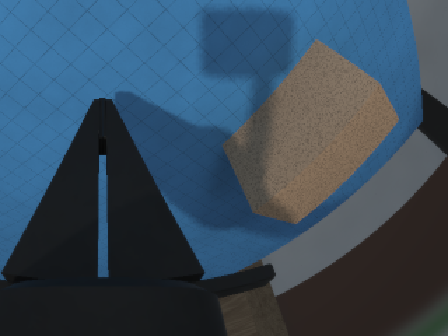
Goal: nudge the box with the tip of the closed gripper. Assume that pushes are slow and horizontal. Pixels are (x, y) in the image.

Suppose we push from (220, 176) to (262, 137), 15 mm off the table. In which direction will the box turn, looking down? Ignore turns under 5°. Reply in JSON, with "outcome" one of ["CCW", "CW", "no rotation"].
{"outcome": "CW"}
